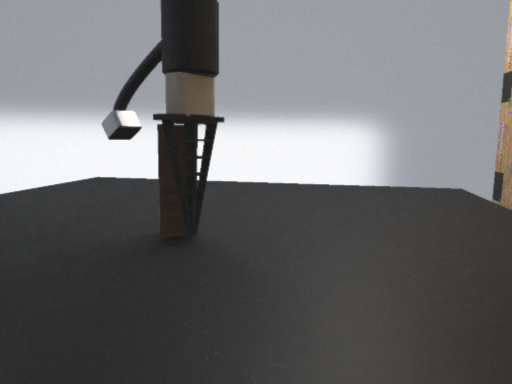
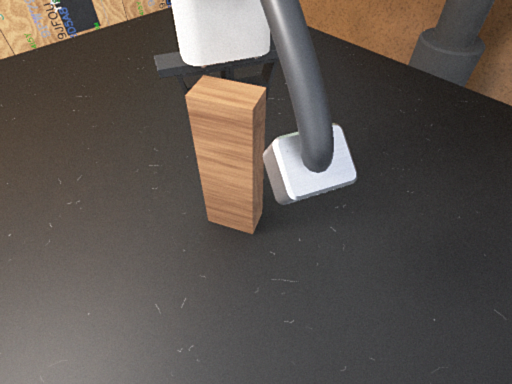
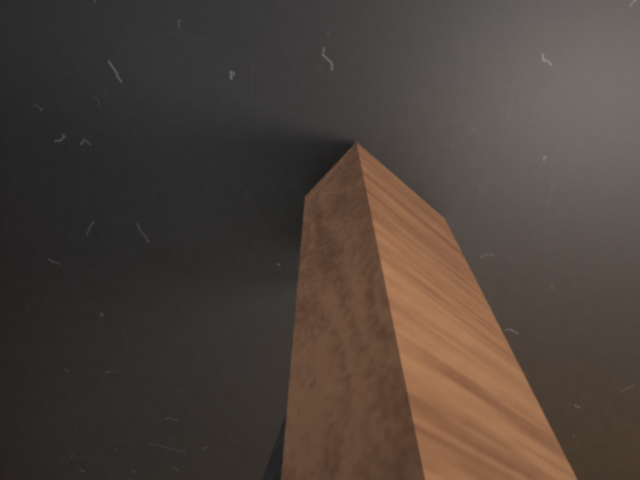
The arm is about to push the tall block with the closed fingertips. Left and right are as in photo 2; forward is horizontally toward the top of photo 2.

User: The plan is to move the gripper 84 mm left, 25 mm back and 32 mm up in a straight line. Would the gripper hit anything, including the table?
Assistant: No
